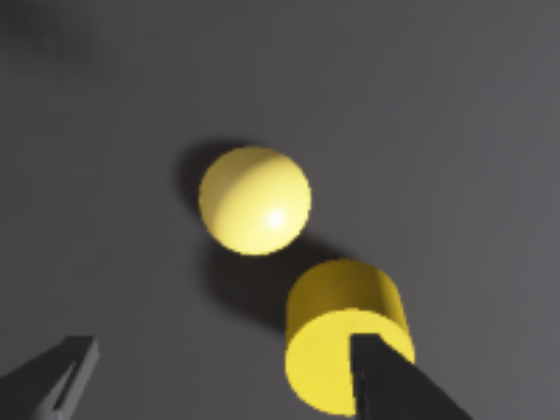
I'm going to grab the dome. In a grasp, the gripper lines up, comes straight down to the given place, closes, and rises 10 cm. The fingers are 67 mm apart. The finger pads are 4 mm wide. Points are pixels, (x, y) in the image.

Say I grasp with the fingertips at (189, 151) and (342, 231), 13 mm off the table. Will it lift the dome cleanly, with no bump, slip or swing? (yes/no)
no
